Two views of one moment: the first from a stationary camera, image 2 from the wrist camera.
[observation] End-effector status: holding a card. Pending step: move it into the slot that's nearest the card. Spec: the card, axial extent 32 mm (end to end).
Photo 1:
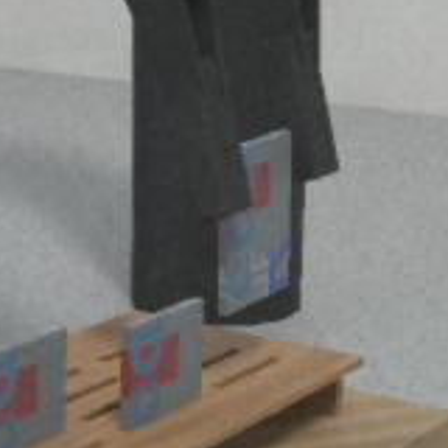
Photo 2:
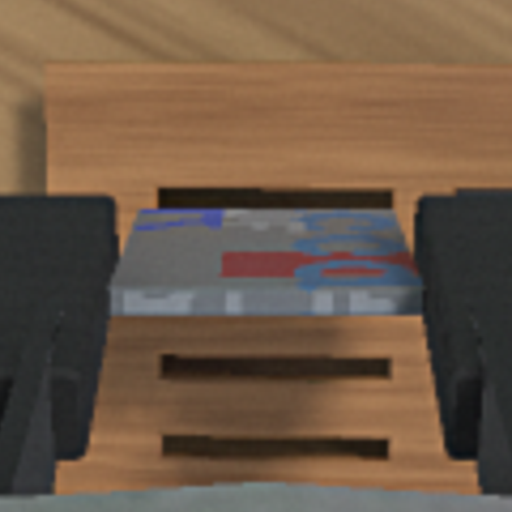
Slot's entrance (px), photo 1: (246, 371)
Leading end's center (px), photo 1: (254, 299)
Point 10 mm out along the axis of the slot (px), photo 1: (248, 323)
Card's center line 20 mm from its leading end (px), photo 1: (255, 201)
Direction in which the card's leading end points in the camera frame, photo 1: [0.03, 0.96, 0.28]
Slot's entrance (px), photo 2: (274, 201)
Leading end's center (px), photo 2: (266, 219)
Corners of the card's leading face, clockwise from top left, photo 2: (138, 208), (393, 207), (393, 229), (139, 229)
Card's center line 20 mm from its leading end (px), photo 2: (266, 267)
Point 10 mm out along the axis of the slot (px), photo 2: (269, 220)
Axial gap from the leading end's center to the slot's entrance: 15.0 mm
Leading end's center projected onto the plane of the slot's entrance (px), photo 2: (273, 190)
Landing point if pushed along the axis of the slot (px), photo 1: (251, 372)
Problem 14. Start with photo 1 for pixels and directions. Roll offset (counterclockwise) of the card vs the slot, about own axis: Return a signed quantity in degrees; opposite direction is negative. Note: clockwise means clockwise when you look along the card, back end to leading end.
0
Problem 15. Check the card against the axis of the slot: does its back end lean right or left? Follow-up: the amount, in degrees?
1° left
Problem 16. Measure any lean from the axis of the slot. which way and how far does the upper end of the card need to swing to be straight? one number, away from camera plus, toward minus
+2°
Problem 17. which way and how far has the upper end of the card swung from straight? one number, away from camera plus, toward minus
-2°
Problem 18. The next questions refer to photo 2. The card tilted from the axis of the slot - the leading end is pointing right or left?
Left
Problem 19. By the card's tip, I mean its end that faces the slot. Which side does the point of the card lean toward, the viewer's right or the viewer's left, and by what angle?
The viewer's left, 3°
